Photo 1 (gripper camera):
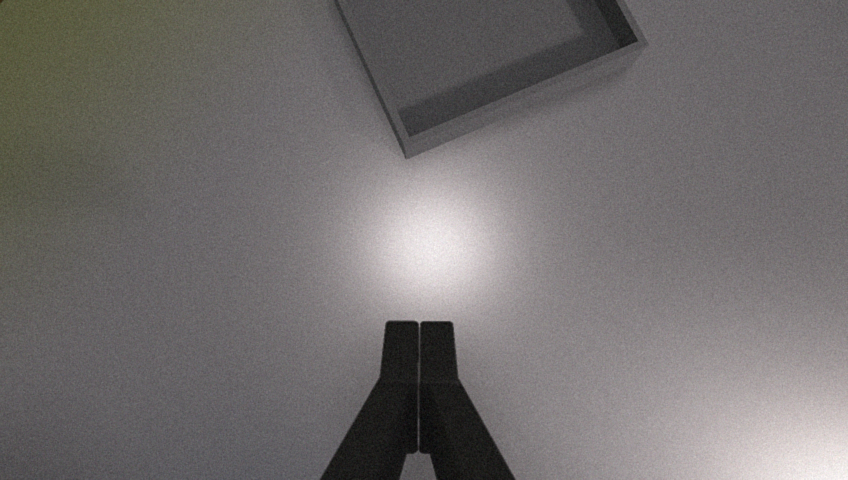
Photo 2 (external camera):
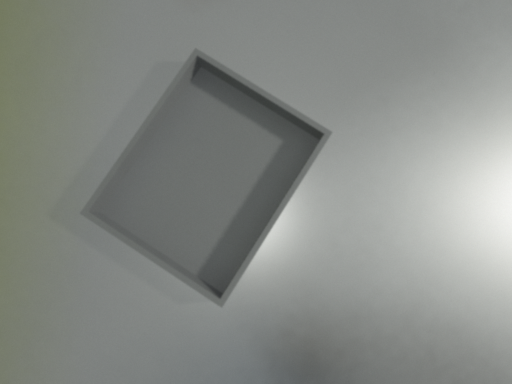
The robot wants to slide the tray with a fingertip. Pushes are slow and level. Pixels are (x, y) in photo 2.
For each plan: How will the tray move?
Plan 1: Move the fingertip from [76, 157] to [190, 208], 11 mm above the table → It slides, and turns counterclockwise by about 35° (seen from above).
